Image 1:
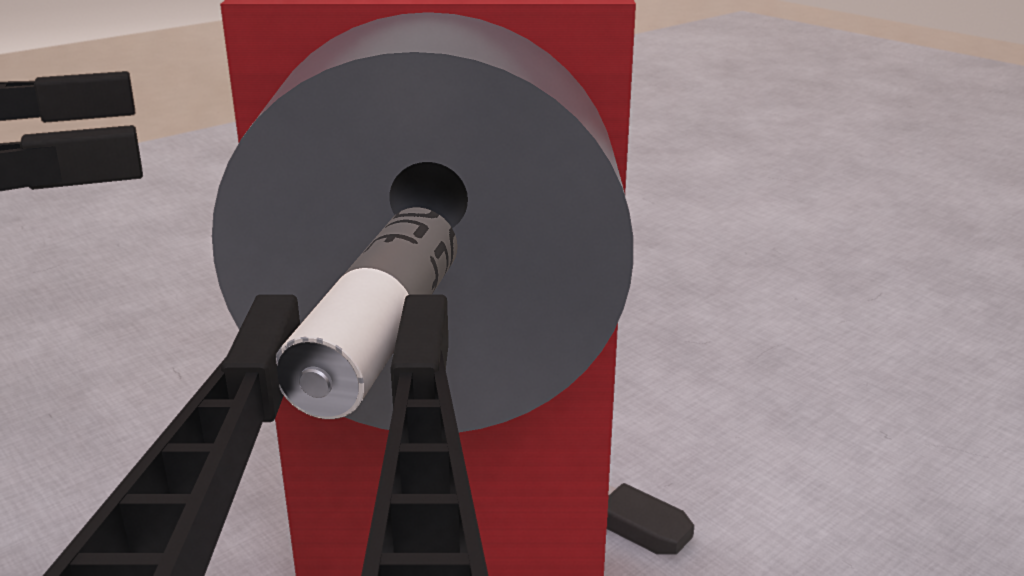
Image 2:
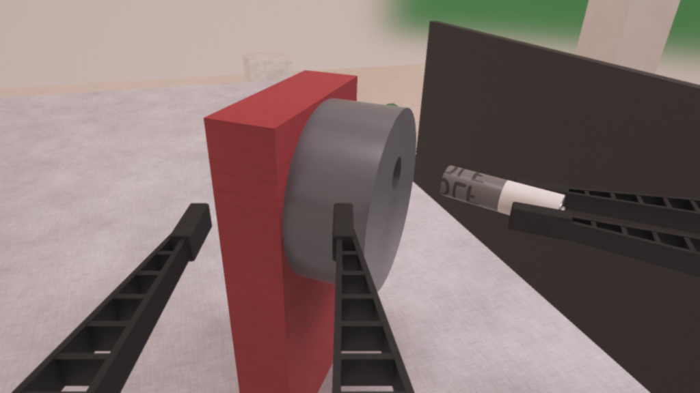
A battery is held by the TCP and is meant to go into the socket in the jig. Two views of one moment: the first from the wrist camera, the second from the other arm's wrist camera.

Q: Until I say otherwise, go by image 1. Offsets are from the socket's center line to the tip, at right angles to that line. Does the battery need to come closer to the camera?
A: No.

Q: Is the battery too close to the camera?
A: Yes.
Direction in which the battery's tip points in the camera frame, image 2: [-0.83, -0.28, 0.48]
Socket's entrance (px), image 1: (428, 199)
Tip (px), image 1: (422, 241)
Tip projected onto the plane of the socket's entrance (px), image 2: (397, 171)
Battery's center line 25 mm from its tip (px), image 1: (376, 301)
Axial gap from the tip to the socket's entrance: 23.3 mm

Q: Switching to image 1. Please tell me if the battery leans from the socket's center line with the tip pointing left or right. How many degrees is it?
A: 13° right
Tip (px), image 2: (446, 180)
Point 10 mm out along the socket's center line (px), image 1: (425, 217)

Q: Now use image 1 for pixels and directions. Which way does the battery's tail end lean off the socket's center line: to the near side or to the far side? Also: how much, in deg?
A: 3° to the far side

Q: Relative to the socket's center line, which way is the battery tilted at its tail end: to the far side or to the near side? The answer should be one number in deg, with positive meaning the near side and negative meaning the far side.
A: -3
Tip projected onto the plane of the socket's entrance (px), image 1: (430, 195)
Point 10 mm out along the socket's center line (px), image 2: (417, 177)
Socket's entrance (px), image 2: (396, 173)
